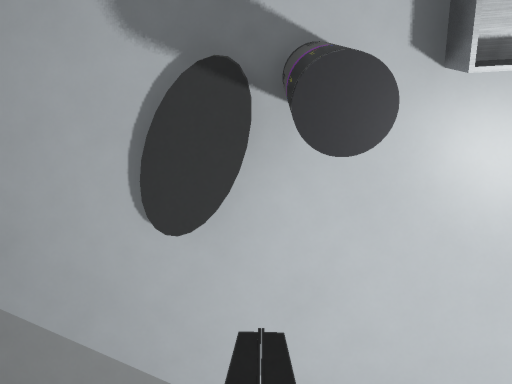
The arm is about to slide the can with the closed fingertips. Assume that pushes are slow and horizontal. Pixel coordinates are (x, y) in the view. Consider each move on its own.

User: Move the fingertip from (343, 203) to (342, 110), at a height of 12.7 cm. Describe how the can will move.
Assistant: It starts to tip over.

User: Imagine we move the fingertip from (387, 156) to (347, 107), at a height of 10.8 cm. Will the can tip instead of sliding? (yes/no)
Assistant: yes
